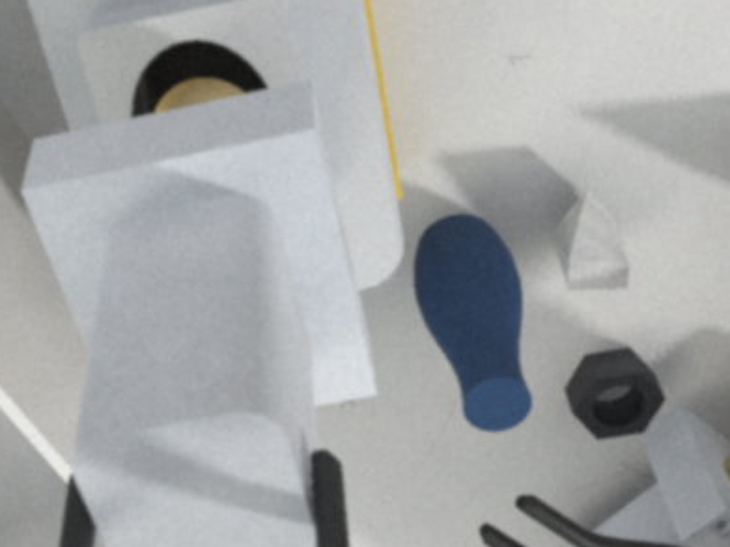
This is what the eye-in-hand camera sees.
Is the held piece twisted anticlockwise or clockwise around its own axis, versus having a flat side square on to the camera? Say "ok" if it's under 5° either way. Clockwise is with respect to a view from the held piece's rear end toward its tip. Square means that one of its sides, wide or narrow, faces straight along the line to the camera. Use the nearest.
anticlockwise
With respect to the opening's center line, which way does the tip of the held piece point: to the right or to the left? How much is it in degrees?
1° left
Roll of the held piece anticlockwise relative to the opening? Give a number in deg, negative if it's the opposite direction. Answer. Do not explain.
1
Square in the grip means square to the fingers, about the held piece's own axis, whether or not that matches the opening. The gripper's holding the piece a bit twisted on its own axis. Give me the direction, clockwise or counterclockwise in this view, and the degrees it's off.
Counterclockwise, 10°
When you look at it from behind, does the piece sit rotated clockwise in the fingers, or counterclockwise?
counterclockwise
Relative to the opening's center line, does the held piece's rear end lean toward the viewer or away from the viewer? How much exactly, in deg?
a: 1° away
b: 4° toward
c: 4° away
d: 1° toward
c
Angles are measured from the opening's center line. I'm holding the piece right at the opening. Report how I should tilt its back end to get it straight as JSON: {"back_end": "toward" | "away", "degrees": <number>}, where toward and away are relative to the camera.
{"back_end": "toward", "degrees": 4}
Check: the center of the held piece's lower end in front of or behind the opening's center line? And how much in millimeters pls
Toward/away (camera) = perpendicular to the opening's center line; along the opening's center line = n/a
0.0 mm
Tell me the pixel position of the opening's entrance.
(206, 129)
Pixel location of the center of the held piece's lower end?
(214, 150)
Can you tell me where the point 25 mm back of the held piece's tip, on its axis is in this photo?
(212, 238)
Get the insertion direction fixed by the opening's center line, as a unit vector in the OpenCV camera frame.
[0.00, -0.57, 0.82]
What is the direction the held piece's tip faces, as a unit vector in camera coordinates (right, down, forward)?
[-0.01, -0.63, 0.78]
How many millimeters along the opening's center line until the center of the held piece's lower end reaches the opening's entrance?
7.4 mm
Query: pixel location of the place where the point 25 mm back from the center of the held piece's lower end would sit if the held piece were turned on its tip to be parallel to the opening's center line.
(210, 228)
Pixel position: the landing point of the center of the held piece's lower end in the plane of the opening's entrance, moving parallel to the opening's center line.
(215, 130)
